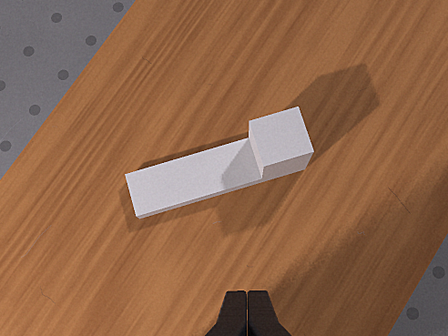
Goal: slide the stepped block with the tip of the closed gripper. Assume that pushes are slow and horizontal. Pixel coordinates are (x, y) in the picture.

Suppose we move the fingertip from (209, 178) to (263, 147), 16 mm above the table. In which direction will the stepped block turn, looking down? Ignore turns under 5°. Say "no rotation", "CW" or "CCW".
no rotation
